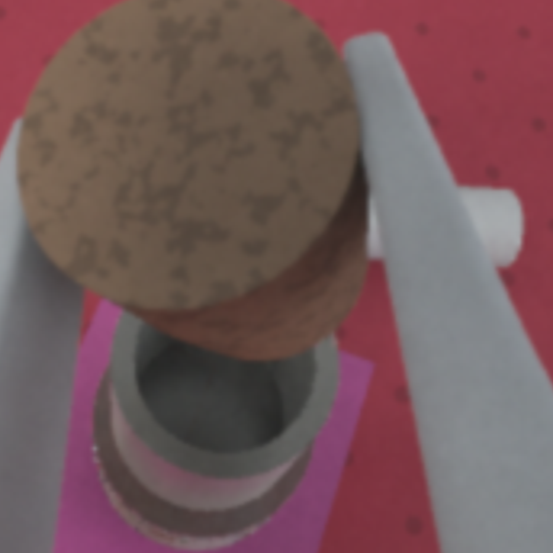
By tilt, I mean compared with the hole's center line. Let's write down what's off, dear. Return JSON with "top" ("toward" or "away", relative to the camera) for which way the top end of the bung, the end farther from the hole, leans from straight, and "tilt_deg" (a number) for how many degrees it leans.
{"top": "toward", "tilt_deg": 10}
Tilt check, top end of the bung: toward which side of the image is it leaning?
Left
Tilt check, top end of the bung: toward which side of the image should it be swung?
Right
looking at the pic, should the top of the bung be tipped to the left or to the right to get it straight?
right
